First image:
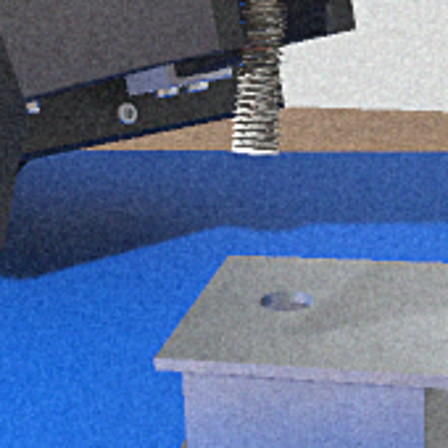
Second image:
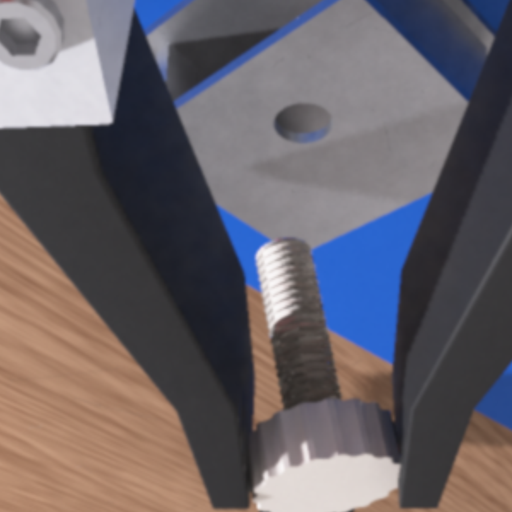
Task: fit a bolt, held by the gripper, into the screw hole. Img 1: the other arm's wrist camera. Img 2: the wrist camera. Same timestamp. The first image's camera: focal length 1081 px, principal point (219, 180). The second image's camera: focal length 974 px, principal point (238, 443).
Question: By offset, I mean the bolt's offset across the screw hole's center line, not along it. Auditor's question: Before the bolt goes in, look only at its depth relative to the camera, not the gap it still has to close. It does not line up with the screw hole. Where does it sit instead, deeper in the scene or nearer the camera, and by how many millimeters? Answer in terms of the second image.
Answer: Nearer the camera, 3.1 mm

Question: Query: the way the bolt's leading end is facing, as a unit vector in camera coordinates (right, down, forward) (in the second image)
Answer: [-0.14, -0.89, 0.43]

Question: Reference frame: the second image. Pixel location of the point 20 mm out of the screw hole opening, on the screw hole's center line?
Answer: (302, 235)

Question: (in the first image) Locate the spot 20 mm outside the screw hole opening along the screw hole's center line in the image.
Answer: (282, 183)

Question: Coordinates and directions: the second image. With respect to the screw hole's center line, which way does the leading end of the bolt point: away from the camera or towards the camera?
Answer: away

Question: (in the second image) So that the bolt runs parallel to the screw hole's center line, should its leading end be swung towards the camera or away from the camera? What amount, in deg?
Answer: 3° towards

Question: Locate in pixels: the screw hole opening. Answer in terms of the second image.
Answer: (303, 123)

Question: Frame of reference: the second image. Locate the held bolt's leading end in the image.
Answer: (283, 253)

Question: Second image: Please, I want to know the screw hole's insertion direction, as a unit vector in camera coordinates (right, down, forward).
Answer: [0.03, -0.93, 0.37]

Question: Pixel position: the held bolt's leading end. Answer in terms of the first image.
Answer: (255, 151)

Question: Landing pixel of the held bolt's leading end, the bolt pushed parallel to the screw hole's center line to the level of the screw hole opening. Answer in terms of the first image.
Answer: (262, 299)

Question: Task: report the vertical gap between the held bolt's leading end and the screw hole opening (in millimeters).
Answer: 25.2

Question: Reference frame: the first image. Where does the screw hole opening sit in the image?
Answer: (286, 300)

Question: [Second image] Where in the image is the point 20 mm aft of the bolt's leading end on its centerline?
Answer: (307, 377)

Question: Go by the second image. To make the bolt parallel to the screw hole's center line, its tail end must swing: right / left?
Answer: left

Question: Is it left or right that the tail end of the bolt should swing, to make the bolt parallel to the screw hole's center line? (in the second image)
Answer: left

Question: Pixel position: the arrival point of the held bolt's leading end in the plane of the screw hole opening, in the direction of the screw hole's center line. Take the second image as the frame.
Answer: (285, 109)

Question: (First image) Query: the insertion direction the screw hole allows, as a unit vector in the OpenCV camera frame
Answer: [0.05, 0.96, 0.26]
